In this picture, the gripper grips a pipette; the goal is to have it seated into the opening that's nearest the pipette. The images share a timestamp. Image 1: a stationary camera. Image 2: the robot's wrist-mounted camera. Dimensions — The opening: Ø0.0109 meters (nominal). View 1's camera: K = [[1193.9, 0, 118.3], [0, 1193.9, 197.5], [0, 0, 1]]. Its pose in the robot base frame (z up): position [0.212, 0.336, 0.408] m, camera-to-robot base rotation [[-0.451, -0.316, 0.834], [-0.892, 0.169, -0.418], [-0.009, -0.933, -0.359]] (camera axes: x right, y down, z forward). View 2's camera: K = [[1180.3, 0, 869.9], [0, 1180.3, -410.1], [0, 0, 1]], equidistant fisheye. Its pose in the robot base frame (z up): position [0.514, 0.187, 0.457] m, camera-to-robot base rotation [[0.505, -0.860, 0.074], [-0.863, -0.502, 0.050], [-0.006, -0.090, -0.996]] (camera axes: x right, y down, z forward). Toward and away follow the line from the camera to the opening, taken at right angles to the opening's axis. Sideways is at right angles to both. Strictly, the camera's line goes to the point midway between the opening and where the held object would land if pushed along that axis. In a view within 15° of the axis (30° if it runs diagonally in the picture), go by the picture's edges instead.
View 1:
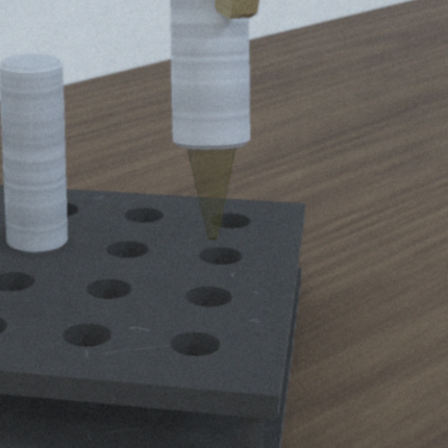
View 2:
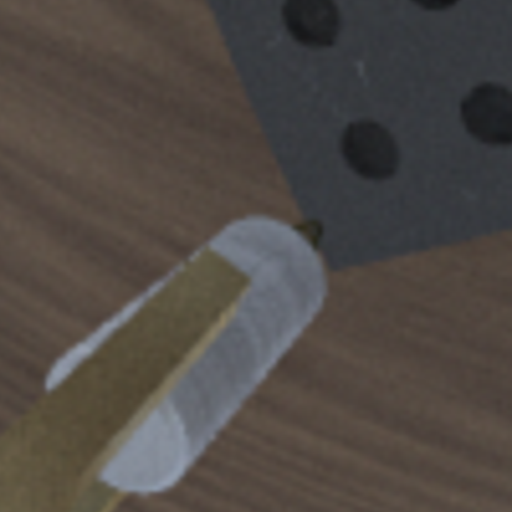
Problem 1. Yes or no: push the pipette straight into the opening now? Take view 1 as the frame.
No. Tilt the pipette's back end 10 degrees toward the viewer, pivoting on its tip. Move the pipette 3.3 mm to the left. Then slide it straight in.
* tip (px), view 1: [212, 238]
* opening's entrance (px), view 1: [195, 343]
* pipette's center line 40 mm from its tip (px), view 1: [209, 43]
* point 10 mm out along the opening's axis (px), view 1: [195, 301]
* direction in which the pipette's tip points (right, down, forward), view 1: [0.03, 0.98, 0.18]
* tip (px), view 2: [316, 226]
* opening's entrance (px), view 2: [370, 150]
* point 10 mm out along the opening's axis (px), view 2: [345, 172]
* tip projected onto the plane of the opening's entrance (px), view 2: [380, 167]
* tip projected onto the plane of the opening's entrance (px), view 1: [210, 344]

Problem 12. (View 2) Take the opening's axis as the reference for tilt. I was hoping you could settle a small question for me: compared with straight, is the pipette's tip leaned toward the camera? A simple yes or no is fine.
No

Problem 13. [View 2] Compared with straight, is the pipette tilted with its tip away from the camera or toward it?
It's tilted with its tip away from the camera.
